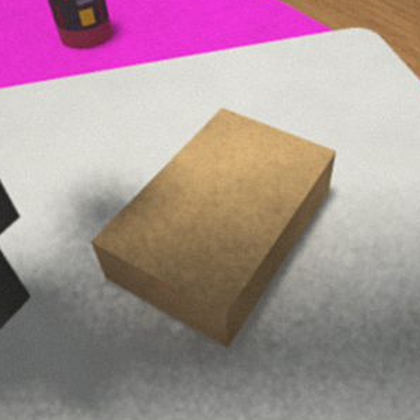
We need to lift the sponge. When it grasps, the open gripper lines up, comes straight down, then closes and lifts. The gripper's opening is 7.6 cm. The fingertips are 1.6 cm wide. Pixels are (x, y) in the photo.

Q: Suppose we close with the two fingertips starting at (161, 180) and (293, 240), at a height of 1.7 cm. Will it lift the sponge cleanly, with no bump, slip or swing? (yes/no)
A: yes
